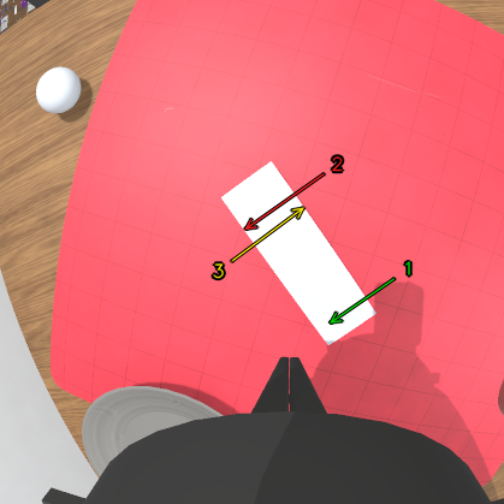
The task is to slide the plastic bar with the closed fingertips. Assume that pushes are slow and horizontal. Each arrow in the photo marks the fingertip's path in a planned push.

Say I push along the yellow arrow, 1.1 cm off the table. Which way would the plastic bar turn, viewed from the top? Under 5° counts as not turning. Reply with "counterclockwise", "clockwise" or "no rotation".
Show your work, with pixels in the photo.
The push goes from (232, 261) to (302, 208).
In the photo, it goes mostly right.
The center of mass is at (300, 255).
The push's line passes above the center of mass.
Pushing right, above the center of mass, turns it clockwise.
Answer: clockwise
